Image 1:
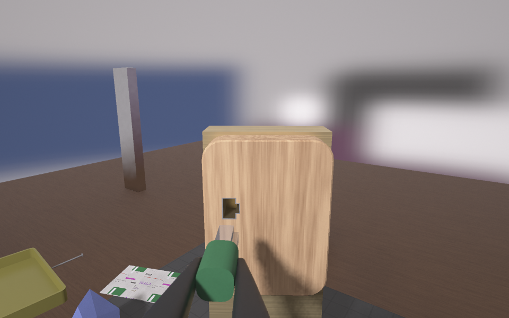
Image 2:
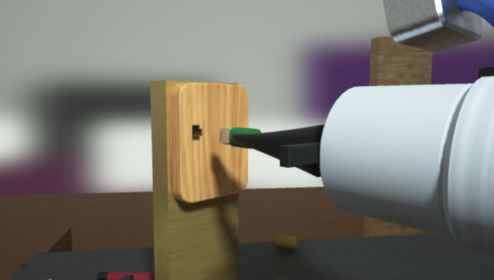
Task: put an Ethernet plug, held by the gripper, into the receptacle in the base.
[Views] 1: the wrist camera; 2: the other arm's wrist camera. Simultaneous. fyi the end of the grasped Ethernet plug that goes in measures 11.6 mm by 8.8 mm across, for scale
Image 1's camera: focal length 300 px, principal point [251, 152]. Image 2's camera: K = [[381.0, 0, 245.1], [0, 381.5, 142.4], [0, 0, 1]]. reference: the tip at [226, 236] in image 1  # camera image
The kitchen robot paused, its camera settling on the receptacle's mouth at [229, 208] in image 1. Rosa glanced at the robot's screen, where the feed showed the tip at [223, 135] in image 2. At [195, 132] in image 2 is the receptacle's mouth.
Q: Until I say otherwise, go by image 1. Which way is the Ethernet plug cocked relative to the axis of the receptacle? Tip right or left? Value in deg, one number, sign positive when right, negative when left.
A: 1

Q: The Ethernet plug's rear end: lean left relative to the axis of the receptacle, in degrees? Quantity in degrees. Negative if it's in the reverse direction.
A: 1

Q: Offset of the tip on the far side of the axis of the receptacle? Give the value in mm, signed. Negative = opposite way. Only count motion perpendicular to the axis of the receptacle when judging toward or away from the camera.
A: -1
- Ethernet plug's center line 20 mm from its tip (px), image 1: [220, 261]
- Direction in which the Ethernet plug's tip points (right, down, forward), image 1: [0.04, -0.22, 0.97]
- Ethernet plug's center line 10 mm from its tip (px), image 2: [231, 136]
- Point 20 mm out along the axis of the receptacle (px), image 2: [210, 134]
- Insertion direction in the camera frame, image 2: [-0.67, -0.08, 0.74]
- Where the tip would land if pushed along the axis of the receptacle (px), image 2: [197, 132]
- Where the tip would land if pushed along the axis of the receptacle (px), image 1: [232, 208]

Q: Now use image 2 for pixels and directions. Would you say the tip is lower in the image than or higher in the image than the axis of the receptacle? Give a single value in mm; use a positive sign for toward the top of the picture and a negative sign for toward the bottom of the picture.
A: 0
